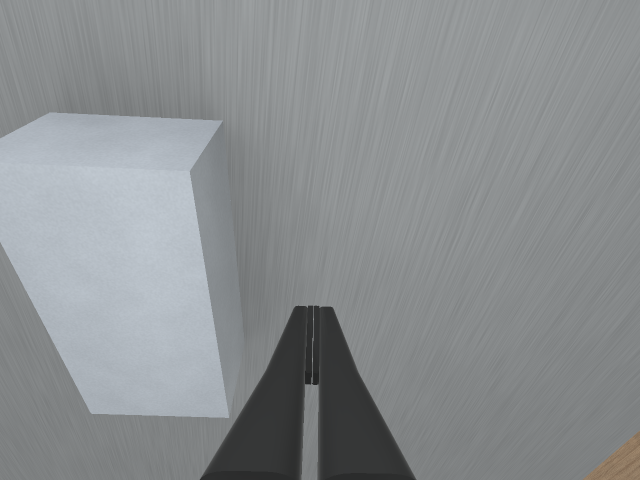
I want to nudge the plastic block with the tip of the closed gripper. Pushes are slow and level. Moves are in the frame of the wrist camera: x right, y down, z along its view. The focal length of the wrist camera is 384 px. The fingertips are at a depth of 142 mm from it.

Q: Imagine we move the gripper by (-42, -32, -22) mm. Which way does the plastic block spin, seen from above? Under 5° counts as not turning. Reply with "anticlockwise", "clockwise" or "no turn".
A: anticlockwise

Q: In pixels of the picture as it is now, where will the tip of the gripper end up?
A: (179, 221)

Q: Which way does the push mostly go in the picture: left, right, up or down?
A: left

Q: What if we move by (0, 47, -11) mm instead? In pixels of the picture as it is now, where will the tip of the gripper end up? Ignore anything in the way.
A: (313, 455)

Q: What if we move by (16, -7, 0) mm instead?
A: (358, 293)

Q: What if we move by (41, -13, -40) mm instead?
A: (465, 292)
